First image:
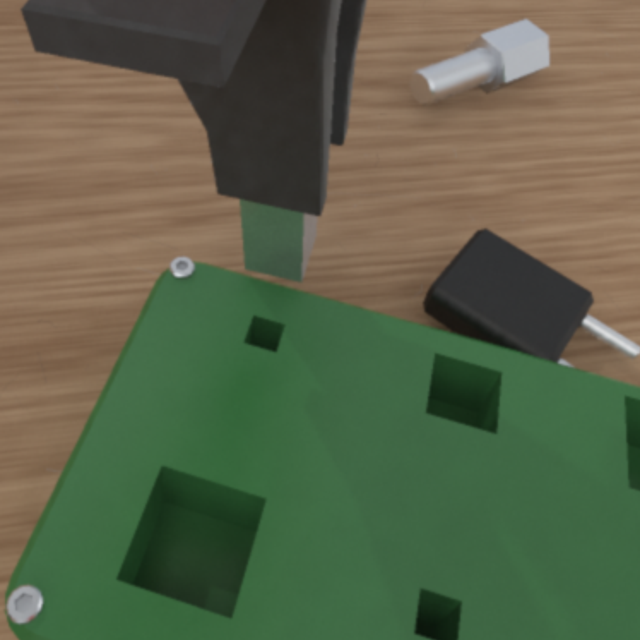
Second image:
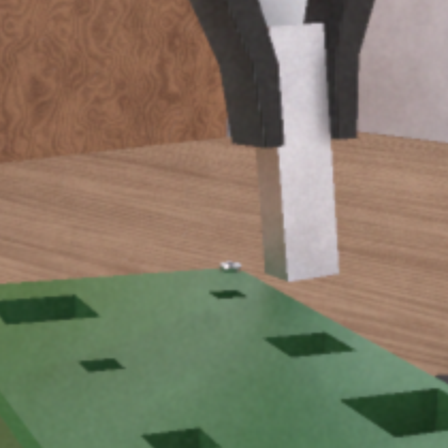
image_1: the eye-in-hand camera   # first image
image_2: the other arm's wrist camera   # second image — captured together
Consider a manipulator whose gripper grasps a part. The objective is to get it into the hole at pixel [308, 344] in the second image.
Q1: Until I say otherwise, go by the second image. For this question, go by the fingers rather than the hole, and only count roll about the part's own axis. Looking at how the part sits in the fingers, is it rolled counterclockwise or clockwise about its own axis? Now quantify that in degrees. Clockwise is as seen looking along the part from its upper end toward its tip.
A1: 0°
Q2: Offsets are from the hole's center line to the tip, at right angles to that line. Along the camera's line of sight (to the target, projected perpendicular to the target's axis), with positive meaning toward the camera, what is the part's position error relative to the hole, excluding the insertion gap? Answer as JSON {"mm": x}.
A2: {"mm": -55.5}
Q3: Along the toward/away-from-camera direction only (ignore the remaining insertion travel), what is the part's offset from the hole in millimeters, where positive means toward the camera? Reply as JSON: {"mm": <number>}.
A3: {"mm": -55.5}
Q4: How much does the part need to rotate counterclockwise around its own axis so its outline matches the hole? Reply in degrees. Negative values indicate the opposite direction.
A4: 0
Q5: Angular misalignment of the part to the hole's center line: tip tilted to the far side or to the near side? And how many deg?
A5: Near side, 2°
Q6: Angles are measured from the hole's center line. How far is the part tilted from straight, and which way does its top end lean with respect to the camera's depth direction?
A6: 2 degrees, top end away from the camera
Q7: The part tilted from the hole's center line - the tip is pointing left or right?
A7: Right
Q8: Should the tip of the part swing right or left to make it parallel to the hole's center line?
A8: Left
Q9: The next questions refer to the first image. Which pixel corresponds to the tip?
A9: [281, 252]
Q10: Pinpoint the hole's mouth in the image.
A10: [464, 392]
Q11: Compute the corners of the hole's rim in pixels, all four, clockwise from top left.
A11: [434, 352], [502, 372], [497, 434], [425, 413]
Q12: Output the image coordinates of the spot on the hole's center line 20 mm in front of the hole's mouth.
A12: [490, 347]
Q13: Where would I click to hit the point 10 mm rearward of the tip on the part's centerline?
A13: [280, 229]
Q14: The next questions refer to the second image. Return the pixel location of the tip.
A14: [301, 273]
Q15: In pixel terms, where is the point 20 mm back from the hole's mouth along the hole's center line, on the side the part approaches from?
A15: [312, 257]
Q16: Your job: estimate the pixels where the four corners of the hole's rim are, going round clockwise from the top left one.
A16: [261, 338], [325, 332], [357, 350], [291, 357]
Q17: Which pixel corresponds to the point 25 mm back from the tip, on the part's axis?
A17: [295, 180]
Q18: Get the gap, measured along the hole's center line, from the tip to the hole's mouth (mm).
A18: 3.4 mm
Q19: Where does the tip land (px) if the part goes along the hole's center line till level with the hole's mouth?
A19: [301, 286]
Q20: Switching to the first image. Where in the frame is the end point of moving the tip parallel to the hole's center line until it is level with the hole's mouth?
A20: [279, 260]
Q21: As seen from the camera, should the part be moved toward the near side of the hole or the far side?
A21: near
